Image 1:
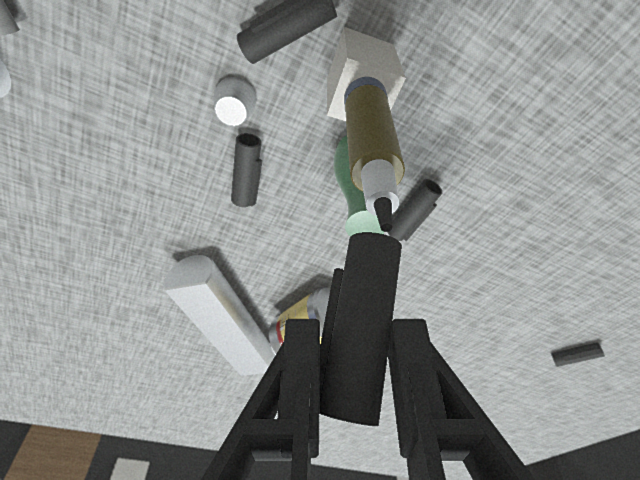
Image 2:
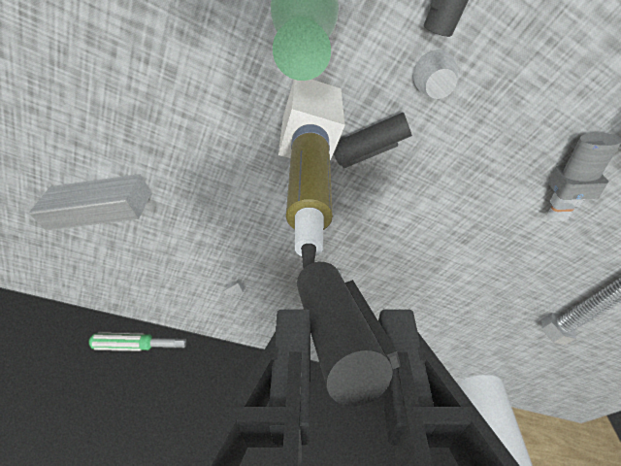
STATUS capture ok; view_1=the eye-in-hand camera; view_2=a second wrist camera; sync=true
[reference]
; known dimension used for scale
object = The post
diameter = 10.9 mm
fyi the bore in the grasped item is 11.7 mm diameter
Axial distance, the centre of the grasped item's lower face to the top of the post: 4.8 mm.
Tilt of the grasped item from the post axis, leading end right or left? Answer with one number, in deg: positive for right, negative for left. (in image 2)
-11
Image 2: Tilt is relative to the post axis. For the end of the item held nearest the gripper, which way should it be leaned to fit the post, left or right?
left
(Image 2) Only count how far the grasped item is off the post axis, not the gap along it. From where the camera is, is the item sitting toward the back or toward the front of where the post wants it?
front
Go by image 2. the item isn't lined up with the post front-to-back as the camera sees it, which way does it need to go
back, away from the camera
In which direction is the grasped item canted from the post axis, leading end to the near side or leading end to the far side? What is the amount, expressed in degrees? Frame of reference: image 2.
25 degrees to the far side
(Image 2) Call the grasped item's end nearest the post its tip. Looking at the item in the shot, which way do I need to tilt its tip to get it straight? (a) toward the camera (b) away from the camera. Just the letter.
a
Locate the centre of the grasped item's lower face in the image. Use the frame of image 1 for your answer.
(375, 241)
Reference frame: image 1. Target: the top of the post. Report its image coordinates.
(386, 227)
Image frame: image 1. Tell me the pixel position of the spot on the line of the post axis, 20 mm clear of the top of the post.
(395, 285)
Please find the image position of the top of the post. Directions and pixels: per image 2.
(308, 271)
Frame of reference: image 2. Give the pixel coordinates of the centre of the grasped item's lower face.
(318, 281)
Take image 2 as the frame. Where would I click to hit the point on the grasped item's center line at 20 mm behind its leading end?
(333, 315)
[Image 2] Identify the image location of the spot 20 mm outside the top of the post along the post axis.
(307, 325)
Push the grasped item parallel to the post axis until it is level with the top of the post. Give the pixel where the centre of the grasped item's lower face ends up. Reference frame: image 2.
(318, 269)
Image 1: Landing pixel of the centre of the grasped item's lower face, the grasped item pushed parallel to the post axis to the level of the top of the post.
(373, 229)
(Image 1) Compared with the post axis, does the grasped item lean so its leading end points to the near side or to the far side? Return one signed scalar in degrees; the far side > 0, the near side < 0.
-23
